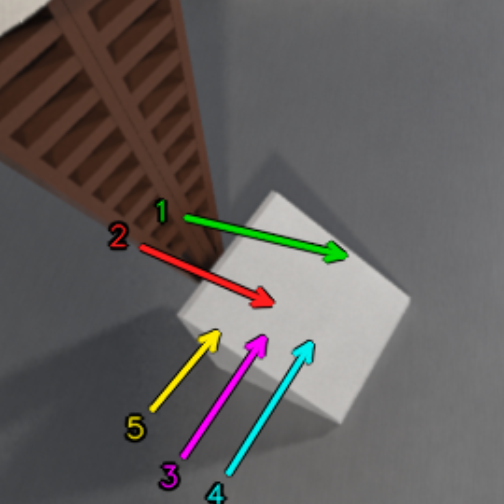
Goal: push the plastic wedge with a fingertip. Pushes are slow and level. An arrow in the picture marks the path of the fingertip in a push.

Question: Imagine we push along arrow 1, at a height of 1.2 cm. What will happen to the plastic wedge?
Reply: It slides, and turns clockwise by about 40° (seen from above).
